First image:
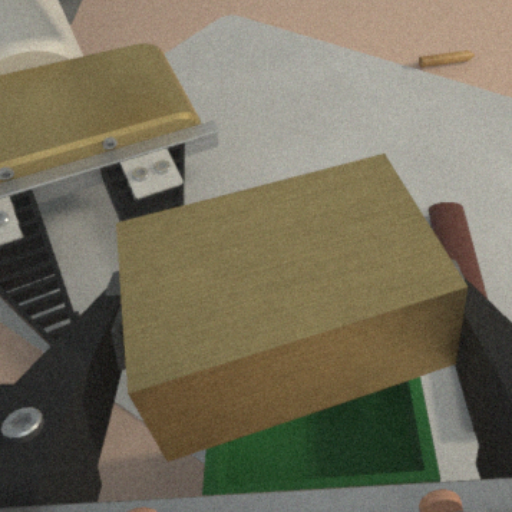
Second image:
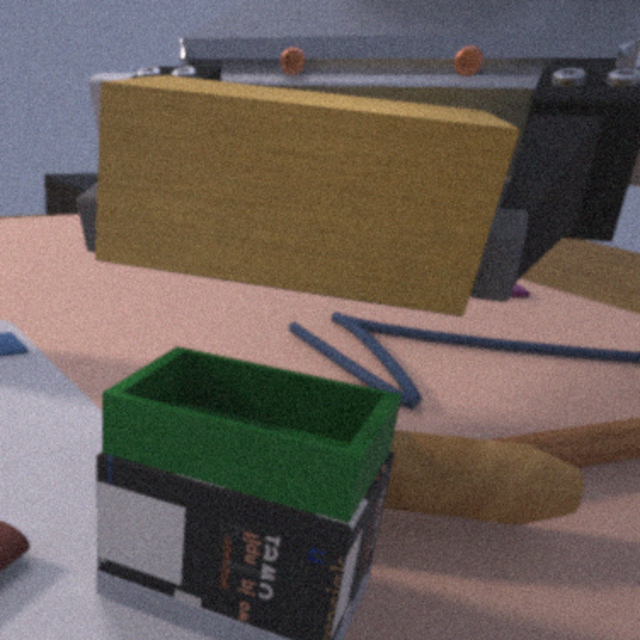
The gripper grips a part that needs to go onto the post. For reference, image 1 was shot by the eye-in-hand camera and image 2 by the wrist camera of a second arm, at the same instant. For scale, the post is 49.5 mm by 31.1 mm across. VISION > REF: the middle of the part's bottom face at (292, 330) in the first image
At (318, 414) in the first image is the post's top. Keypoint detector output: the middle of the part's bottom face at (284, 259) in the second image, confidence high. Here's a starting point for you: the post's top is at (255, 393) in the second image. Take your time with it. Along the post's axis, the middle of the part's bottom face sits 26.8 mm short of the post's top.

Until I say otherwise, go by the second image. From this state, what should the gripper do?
Tilt the part's top 3° left, pivoting on its leading end. Roll it 14° clockwise, as seen from its top. Shift the part 2.6 mm left and 6.0 mm away from the camera. Then guide it straight on.
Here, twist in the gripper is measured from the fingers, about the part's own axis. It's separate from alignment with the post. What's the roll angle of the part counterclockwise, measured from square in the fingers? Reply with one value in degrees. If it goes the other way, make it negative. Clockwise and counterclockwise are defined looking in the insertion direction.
+14
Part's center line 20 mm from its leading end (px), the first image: (281, 267)
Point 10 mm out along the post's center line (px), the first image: (317, 392)
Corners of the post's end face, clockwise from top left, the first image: (213, 359), (414, 346), (440, 478), (201, 496)
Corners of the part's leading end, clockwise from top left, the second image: (95, 261), (154, 217), (443, 258), (463, 317)
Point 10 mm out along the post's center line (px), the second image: (260, 343)
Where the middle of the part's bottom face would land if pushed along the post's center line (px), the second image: (267, 407)
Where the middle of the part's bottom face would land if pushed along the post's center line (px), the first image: (297, 395)
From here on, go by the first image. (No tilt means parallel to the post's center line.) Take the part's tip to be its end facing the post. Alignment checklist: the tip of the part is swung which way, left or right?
right
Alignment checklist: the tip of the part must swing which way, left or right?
left
